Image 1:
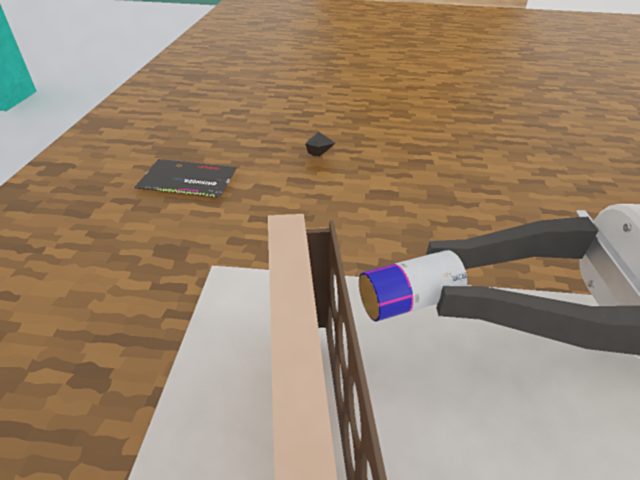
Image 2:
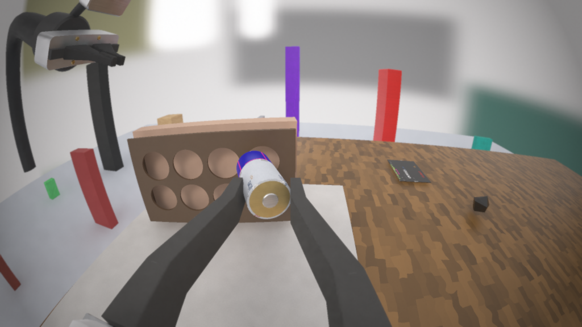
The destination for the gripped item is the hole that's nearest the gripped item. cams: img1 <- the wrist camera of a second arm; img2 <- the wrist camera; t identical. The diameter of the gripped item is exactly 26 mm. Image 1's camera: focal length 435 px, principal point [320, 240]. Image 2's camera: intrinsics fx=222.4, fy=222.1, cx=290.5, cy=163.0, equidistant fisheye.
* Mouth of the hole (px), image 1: [338, 293]
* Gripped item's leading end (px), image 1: [368, 297]
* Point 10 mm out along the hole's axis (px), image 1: [357, 291]
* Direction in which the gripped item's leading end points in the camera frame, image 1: [-0.94, 0.22, -0.26]
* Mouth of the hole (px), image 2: [262, 162]
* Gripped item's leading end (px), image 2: [253, 167]
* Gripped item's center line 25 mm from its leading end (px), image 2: [260, 181]
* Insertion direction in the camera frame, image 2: [-0.10, -0.39, 0.92]
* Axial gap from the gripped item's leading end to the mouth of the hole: 14.4 mm
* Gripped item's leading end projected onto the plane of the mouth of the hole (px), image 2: [254, 159]
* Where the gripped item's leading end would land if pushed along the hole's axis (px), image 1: [340, 299]

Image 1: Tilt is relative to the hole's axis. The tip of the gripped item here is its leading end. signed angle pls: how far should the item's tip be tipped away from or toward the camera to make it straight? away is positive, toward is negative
+8.5°

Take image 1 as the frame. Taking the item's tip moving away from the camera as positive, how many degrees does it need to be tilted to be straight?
8.5°

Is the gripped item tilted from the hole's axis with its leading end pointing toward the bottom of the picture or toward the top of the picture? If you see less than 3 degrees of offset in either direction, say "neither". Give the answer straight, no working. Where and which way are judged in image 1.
Down

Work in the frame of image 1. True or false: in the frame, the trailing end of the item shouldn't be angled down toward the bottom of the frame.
False

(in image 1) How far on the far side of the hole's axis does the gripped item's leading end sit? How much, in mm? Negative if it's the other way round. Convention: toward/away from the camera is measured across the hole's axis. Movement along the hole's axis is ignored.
-6.0

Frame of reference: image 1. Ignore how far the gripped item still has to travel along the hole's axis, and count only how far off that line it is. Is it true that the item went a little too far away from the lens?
No

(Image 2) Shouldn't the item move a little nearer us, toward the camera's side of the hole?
No

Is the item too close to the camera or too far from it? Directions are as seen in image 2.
Too close
